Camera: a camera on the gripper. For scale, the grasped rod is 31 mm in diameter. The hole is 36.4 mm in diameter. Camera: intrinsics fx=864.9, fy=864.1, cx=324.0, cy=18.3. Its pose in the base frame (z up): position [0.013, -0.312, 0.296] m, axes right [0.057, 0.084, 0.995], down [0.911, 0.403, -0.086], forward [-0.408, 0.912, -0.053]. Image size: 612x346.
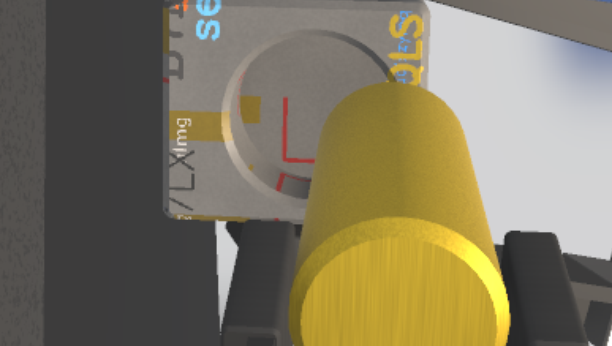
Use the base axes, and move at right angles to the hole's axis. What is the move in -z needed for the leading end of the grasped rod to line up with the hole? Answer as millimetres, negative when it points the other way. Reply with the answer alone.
16.2
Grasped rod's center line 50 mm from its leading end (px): (396,270)
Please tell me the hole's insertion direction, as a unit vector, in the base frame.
[-0.52, 0.85, 0.00]
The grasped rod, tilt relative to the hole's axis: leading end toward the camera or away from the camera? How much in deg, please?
Toward, 6°
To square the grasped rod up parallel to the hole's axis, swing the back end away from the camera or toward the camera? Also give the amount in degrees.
Toward, 6°
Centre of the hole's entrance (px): (313,120)
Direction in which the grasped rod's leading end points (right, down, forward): [0.06, -0.23, 0.97]
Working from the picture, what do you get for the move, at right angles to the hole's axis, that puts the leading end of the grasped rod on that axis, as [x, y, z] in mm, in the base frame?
[-6.0, -3.6, -16.2]
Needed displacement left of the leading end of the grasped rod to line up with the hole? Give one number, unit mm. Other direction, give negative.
17.0
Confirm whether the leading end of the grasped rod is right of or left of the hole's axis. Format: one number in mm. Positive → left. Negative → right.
-17.0
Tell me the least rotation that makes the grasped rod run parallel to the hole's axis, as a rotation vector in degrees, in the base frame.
[-1, -1, -5]
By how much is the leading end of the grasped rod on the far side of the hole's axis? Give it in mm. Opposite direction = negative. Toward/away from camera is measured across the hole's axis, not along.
4.7
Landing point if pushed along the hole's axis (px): (391,146)
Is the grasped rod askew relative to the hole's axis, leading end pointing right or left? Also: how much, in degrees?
Right, 1°
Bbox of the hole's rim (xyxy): [229, 36, 398, 202]
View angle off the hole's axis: 15°
